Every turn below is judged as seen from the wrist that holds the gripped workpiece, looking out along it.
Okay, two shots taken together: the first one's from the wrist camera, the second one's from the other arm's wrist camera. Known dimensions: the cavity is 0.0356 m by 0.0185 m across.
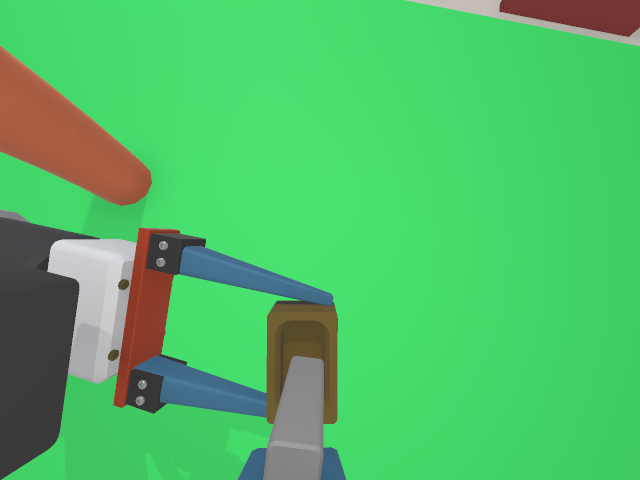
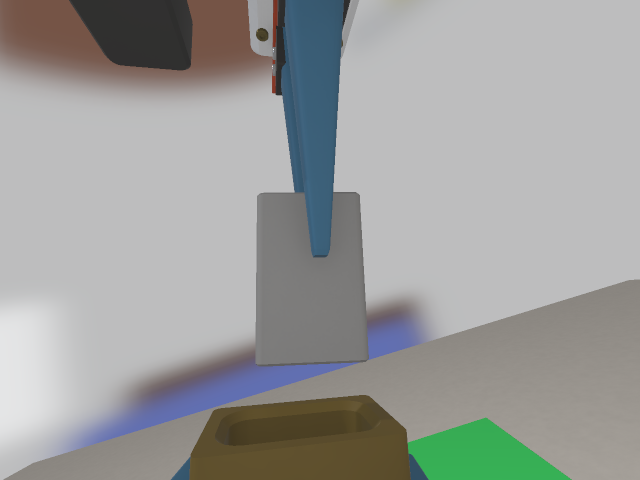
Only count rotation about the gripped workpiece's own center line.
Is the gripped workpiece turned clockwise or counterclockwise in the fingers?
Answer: clockwise

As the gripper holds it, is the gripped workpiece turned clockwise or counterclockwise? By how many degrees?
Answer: 6.5 degrees clockwise
